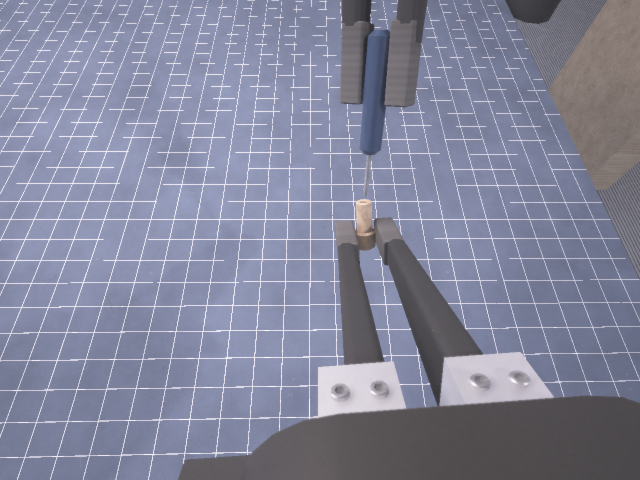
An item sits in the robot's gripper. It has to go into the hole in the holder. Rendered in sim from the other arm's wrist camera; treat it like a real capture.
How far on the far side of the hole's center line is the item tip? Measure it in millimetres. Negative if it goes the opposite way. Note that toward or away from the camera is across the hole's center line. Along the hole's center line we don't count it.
-4.3
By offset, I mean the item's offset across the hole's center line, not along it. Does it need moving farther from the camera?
Yes.
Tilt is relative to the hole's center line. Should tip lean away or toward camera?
toward
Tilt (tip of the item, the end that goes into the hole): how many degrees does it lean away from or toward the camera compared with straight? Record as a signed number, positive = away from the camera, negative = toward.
2°
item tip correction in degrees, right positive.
7
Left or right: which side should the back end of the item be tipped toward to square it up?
Left
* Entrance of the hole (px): (363, 201)
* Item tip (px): (365, 197)
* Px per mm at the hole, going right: 2.1
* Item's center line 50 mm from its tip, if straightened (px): (362, 75)
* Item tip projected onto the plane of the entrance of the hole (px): (365, 204)
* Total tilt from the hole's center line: 7°
